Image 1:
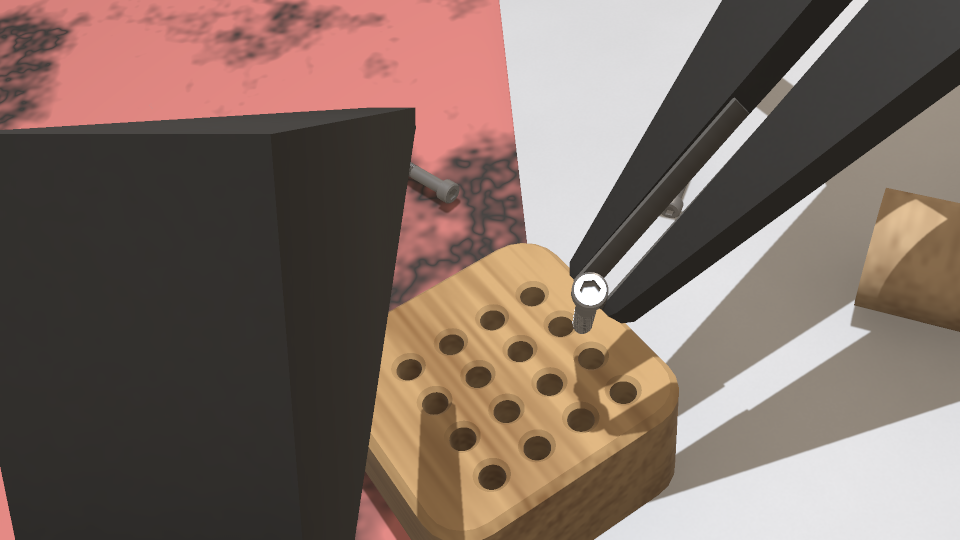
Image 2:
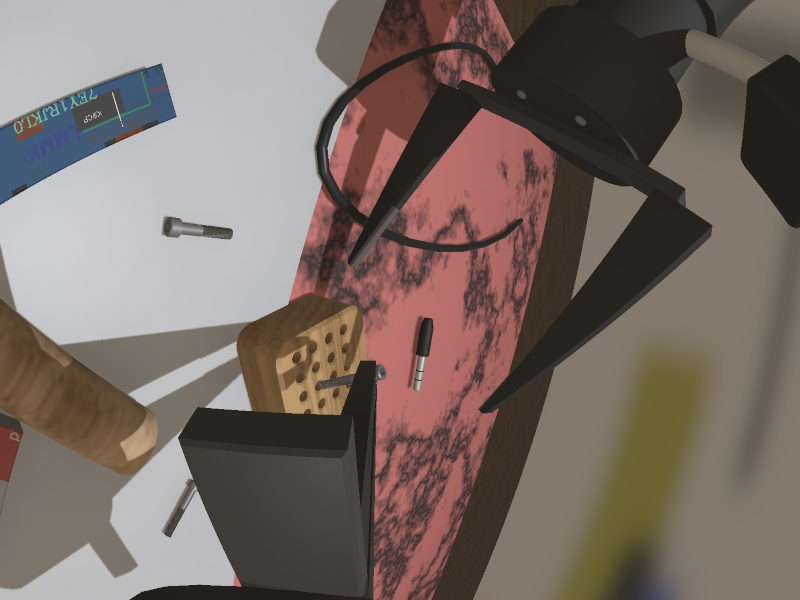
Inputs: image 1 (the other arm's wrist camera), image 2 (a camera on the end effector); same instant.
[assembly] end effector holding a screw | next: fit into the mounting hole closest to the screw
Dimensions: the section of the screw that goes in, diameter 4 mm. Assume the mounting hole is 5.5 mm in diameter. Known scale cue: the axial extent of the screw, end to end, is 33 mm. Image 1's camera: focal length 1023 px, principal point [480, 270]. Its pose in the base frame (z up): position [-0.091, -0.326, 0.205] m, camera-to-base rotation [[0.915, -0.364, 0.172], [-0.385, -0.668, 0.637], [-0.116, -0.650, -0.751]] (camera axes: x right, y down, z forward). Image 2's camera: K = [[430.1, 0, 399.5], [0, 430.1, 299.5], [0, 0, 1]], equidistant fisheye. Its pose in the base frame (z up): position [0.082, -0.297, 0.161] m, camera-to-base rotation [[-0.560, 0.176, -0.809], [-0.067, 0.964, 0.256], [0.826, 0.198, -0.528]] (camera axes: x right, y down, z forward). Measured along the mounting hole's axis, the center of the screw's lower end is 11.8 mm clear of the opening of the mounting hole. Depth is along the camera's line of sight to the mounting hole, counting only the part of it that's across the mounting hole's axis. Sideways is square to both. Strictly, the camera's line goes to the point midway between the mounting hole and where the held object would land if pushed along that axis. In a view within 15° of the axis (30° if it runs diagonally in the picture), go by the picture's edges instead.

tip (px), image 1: [582, 324]
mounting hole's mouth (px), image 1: [591, 355]
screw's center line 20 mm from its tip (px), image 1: [586, 304]
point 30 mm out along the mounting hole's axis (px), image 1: [585, 261]
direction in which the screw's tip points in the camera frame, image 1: [0.06, 0.23, 0.97]
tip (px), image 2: [322, 385]
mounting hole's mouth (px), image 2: [301, 378]
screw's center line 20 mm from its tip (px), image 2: [358, 377]
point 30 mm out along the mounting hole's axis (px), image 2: [351, 400]
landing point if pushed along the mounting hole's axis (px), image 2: [304, 376]
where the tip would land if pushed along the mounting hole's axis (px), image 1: [584, 359]
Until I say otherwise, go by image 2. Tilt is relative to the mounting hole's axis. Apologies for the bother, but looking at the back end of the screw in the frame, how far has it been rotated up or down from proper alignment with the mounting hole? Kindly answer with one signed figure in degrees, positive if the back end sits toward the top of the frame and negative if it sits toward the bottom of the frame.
+26°
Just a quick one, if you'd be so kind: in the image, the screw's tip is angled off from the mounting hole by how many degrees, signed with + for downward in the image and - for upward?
+26°
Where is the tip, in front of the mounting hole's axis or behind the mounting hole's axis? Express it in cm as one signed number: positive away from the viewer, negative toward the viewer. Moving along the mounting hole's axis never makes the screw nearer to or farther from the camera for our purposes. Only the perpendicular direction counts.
0.1
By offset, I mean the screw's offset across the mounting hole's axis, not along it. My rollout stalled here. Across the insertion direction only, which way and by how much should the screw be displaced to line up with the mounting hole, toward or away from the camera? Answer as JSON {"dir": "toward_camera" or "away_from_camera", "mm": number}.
{"dir": "toward_camera", "mm": 1}
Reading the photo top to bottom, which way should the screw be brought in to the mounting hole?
Toward the bottom
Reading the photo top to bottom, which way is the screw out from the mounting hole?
Toward the top
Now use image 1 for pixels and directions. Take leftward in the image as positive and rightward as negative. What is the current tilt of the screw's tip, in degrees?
3°
